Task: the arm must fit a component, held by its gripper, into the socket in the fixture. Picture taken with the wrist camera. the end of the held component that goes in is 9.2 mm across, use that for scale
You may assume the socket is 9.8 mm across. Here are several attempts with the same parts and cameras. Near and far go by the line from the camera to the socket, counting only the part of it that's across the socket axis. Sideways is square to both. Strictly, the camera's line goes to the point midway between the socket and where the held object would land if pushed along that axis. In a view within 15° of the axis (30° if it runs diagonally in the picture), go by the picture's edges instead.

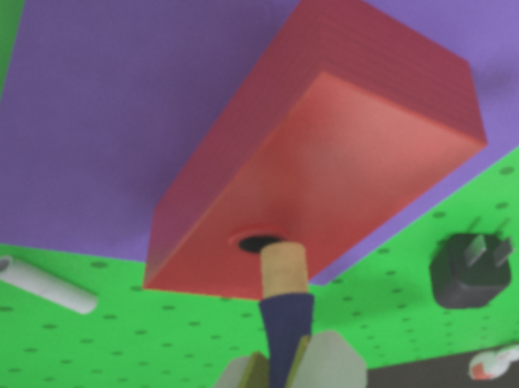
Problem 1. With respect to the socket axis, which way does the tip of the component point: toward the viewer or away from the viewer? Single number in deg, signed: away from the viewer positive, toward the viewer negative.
-6
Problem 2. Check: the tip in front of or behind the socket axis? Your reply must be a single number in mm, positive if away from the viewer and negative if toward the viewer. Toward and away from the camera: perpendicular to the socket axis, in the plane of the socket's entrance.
-3.6
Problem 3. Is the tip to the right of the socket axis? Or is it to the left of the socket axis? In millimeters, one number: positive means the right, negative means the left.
4.7
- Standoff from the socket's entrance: 3.1 mm

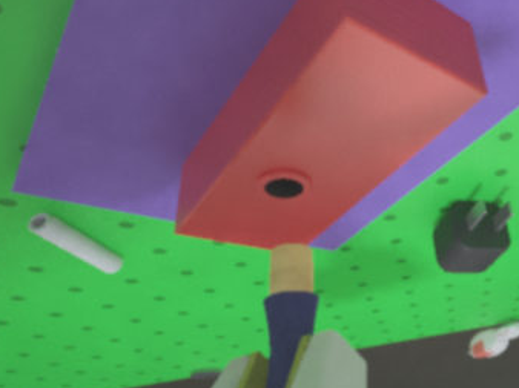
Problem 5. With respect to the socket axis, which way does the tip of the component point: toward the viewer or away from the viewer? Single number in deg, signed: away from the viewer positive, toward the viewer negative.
0
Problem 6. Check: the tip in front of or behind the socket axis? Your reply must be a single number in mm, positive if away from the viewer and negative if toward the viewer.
-4.5
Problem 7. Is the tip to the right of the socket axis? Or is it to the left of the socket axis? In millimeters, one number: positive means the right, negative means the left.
1.8
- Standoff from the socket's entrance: 20.3 mm

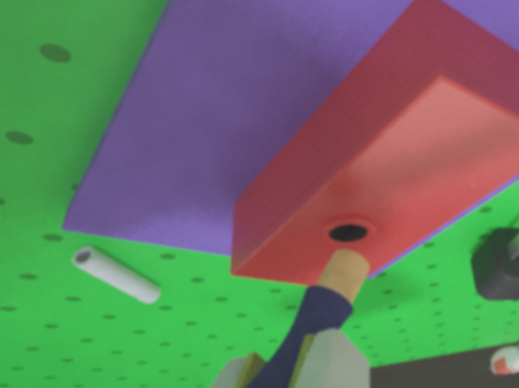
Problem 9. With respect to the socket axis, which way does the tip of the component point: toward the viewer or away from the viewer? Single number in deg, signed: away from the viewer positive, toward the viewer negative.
10
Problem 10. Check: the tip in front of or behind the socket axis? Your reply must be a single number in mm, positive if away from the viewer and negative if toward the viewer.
-1.8
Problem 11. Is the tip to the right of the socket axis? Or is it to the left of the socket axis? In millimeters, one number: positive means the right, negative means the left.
0.5
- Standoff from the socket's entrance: 8.5 mm

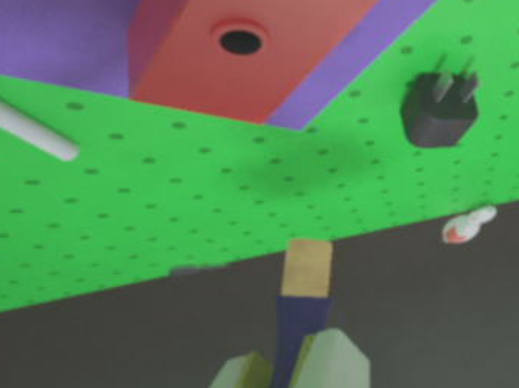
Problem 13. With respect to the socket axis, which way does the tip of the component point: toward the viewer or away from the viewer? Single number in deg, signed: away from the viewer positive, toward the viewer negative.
-10
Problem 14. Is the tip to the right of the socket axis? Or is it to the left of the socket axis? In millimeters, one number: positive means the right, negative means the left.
9.2
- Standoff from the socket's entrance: 53.8 mm

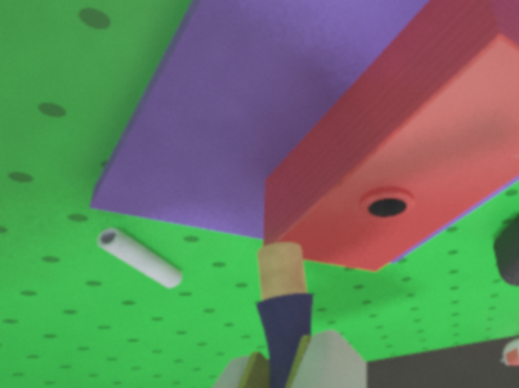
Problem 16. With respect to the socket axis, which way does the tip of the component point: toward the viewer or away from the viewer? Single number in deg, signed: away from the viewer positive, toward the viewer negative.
-9
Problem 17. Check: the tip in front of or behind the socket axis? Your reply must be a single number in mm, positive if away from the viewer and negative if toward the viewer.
-0.7
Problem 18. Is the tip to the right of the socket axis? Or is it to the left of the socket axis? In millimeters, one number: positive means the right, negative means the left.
-25.0
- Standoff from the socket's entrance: 9.6 mm

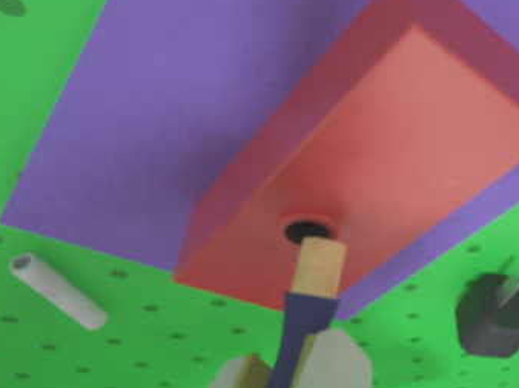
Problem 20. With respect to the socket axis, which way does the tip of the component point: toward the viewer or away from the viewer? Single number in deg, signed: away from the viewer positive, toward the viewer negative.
-28
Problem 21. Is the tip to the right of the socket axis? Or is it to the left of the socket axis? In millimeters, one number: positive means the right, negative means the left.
4.0
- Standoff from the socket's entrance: 2.3 mm

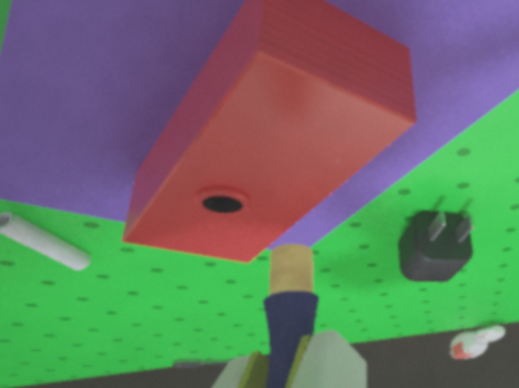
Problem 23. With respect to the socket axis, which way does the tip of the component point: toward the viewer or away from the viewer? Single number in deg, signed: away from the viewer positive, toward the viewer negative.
2
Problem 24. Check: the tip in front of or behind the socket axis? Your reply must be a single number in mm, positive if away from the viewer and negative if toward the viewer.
-15.7
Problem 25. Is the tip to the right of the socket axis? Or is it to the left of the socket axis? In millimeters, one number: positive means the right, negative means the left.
16.4
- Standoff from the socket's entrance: 20.0 mm

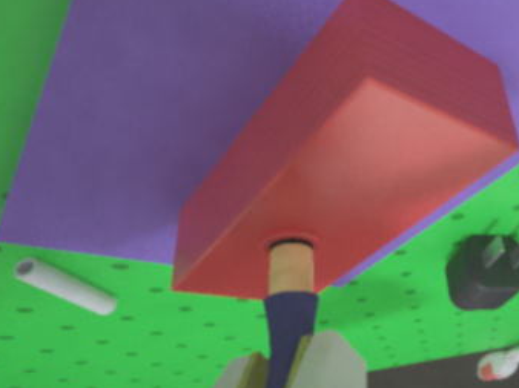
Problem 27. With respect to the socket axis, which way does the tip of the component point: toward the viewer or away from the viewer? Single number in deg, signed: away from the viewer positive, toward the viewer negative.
0
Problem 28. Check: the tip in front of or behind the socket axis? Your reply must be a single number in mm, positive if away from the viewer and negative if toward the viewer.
0.0
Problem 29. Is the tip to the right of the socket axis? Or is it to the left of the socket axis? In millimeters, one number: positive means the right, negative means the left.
0.0
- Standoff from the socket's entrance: 1.2 mm
